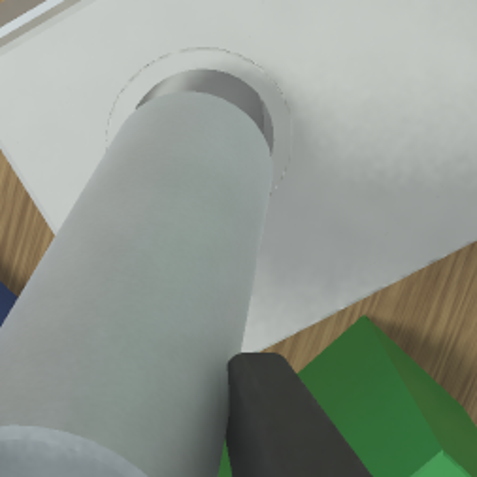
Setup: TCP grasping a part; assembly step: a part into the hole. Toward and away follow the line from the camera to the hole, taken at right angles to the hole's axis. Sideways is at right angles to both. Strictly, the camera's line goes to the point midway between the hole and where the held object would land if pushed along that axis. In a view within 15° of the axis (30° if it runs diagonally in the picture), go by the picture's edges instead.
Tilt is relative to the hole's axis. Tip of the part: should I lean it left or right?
Left.
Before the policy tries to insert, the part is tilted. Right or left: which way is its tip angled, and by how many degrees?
Right, 14 degrees
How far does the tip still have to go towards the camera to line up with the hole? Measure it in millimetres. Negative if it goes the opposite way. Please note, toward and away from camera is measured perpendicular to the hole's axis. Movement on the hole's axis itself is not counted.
-4.5
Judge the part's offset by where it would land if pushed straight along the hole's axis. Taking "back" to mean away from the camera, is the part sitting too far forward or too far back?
too far forward
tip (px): (190, 169)
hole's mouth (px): (200, 141)
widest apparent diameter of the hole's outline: 148 px
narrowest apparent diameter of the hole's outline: 140 px
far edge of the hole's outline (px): (222, 206)
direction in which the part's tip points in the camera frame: [0.22, -0.36, 0.90]
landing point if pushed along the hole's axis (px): (176, 126)
